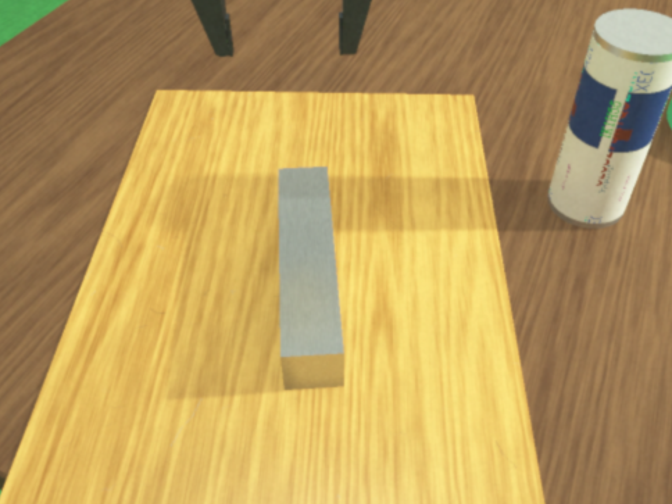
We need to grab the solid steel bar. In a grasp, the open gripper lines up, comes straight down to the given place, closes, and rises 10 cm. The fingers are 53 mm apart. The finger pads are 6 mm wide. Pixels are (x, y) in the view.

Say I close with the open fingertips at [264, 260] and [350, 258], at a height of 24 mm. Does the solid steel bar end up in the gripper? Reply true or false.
true
